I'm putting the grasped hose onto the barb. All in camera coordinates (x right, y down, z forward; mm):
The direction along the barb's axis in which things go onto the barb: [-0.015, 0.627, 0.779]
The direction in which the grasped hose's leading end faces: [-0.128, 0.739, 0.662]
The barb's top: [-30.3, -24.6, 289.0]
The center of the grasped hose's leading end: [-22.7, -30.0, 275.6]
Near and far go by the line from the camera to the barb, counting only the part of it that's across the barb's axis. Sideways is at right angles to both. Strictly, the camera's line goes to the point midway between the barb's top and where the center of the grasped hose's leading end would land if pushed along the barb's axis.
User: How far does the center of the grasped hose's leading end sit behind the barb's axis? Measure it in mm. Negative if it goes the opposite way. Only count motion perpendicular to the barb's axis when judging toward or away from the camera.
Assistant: -5.0

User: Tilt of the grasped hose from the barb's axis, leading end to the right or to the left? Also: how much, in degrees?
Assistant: Left, 7.6 degrees

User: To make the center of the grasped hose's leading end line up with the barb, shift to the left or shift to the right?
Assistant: Left

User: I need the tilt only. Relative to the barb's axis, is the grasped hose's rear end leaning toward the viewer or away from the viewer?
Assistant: Away
